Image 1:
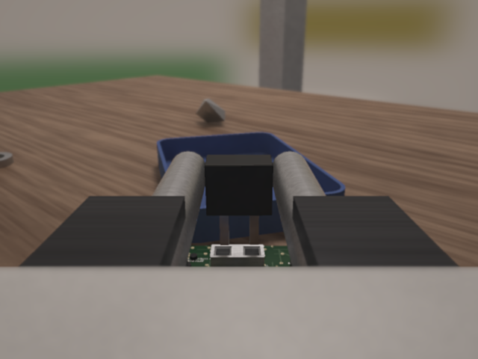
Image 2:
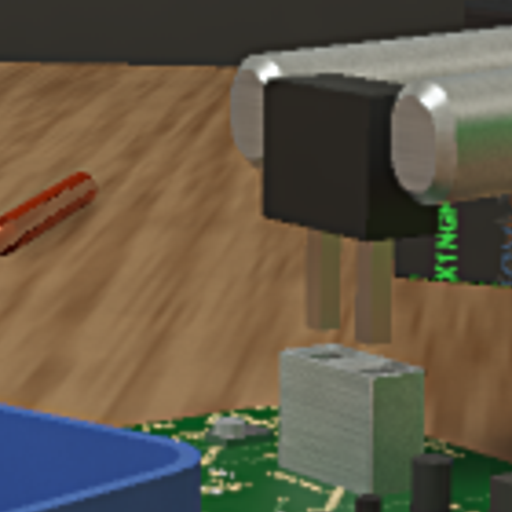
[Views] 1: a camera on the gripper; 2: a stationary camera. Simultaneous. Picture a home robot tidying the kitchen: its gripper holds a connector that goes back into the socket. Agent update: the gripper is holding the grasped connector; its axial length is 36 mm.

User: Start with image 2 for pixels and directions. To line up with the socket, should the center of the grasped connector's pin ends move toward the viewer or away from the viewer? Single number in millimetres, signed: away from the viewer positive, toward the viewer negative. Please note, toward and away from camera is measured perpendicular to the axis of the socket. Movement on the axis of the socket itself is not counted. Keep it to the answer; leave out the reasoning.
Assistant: 0
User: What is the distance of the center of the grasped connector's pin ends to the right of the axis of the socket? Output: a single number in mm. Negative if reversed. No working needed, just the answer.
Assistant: -1
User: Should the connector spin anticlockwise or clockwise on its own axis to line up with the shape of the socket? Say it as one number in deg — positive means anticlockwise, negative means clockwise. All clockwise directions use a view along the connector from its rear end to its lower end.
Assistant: 0.0
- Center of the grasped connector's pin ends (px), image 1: (239, 242)
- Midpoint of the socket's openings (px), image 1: (237, 250)
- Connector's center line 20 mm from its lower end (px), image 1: (239, 198)
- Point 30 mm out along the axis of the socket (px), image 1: (237, 183)
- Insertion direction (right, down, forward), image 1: [0.00, 0.93, 0.36]
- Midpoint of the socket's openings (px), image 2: (351, 360)
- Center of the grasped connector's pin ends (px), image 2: (347, 334)
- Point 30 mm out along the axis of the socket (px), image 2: (354, 149)
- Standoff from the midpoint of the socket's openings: 4 mm
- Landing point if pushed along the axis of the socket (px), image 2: (346, 359)
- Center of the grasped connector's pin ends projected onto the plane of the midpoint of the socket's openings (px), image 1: (239, 250)
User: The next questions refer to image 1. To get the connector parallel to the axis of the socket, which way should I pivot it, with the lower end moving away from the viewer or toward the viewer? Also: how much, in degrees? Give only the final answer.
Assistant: Toward, 0.1 deg
